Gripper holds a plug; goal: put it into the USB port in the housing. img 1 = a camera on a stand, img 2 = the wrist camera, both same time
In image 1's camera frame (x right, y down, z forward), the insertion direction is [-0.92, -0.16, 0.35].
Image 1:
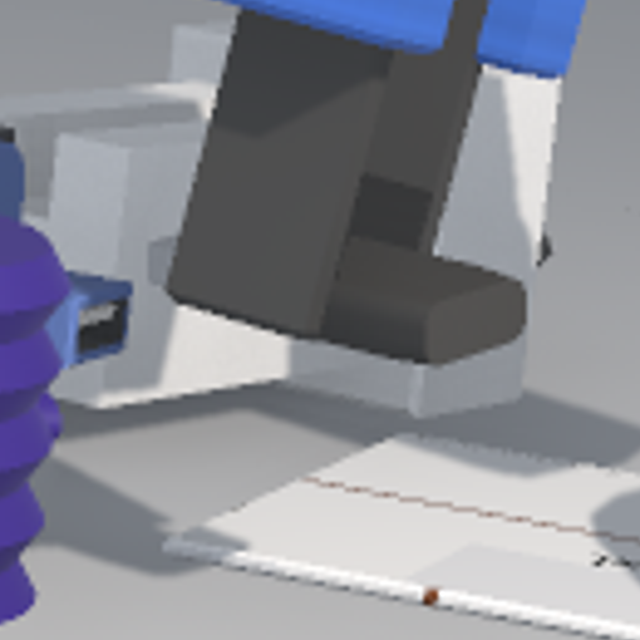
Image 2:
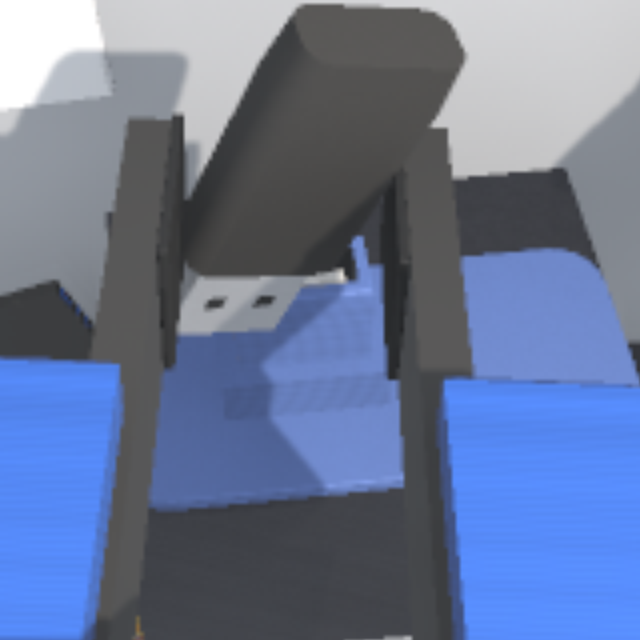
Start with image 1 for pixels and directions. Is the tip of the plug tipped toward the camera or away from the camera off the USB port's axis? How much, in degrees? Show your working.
If it were straight, the plug would be seen about 68° from end-on
It's seen about 46° from end-on
Its back end leans 68 - 46 = 22° toward the camera, so its tip points away from the camera
Answer: 22 deg away

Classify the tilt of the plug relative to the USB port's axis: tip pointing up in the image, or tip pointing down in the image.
up

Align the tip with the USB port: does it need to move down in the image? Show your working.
Tip at [186, 251], USB port at [101, 325]
Gap along the axis ≈ 4.7 mm
Pushed straight in, it lands at [146, 243]
Its miss has a component of 88.3 px up in the image
Scale that way ≈ 9.46 px/mm
Offset = 88.3 / 9.46 = 9.3 mm
Answer: yes

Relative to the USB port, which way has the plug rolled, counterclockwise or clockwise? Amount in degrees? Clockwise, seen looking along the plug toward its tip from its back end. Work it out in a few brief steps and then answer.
Across its tip, its midline runs from [185, 230] to [186, 271]
Matched to the USB port, that would run from [188, 230] to [184, 272]
So it's rolled about 10° counterclockwise
Answer: 10 deg counterclockwise

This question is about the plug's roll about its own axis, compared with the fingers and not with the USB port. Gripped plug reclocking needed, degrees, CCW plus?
-19°

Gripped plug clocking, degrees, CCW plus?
+19°

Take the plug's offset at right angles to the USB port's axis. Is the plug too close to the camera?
No.

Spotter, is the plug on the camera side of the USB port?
No
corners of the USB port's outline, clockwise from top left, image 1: [80, 309], [128, 296], [122, 341], [75, 355]
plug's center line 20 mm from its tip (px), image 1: [321, 284]
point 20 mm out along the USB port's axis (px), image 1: [276, 358]
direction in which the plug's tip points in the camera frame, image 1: [-0.72, -0.17, 0.67]
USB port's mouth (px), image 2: [299, 268]
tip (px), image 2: [215, 314]
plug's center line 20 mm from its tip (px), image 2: [285, 196]
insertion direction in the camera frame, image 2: [0.06, 0.72, 0.69]
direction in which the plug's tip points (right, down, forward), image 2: [-0.31, 0.69, 0.65]
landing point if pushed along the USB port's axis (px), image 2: [217, 339]

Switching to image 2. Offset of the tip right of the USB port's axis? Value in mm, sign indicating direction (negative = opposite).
-9.0
